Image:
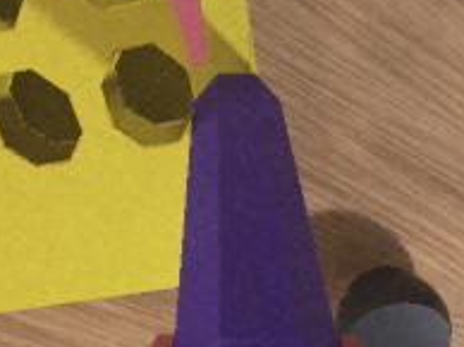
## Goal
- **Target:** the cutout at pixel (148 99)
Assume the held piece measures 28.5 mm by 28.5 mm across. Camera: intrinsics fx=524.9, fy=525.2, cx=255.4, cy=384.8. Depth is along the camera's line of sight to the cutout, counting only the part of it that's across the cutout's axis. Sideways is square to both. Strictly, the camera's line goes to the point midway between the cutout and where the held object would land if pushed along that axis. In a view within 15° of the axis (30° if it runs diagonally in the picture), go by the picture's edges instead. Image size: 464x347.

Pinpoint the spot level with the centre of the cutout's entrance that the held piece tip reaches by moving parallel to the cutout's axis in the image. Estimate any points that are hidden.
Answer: (237, 117)
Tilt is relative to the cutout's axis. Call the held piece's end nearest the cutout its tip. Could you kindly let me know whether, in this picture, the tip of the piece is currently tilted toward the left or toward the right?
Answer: The tip is tilted toward the left.
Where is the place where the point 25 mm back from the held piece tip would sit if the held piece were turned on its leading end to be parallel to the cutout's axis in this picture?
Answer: (234, 148)
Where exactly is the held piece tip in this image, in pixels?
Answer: (237, 119)
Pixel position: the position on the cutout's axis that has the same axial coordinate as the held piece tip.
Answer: (147, 101)
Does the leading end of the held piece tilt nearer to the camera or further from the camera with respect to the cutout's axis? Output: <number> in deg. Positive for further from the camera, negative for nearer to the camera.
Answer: -1
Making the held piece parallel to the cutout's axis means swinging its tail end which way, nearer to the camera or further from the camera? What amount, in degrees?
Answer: 1 degree nearer
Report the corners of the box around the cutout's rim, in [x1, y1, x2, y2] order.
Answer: [101, 45, 195, 147]
